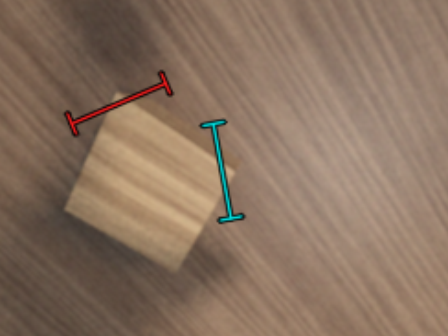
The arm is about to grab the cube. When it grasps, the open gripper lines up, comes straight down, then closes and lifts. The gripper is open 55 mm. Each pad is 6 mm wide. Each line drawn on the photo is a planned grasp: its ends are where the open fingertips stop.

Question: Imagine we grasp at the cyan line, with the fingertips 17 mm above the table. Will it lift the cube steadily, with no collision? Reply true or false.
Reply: false
